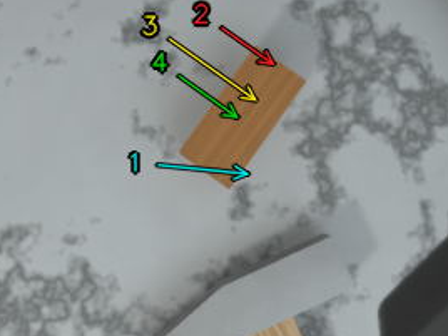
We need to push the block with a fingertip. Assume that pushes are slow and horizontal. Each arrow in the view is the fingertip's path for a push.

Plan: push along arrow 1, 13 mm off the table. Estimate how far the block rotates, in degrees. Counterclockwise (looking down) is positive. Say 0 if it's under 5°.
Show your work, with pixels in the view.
The push goes from [157, 164] to [247, 173].
In the view, it goes mostly right.
The center of mass is at [241, 119].
The push's line passes below the center of mass.
Pushing right, below the center of mass, turns it counterclockwise.
Answer: 30
